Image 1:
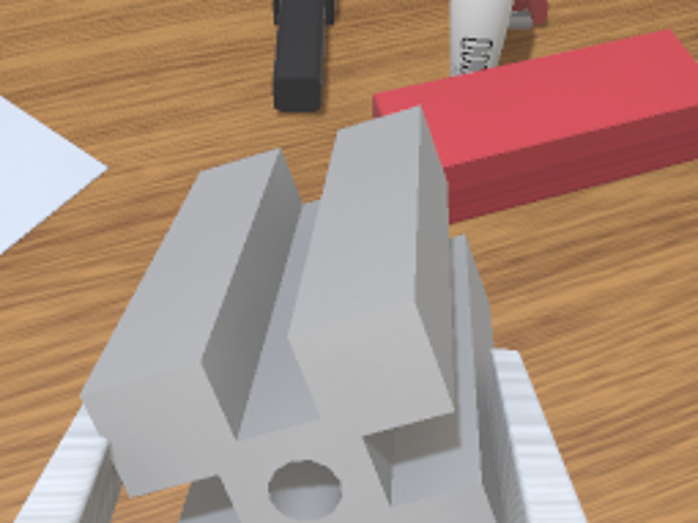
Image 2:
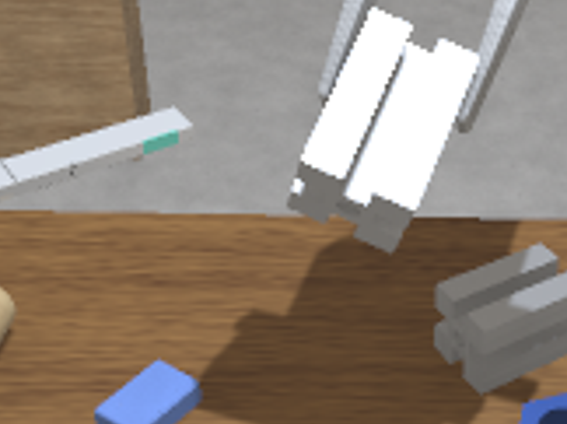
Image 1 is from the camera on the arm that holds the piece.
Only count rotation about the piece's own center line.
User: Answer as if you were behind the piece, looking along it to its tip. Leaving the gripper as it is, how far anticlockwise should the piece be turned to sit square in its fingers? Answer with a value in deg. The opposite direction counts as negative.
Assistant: -21.4
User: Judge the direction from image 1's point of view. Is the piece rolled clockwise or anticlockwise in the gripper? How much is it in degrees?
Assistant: 21.4° anticlockwise
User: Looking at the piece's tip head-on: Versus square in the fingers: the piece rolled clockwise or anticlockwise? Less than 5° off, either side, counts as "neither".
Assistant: clockwise
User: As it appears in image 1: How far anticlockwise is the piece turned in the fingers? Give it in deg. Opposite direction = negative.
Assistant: +21.4
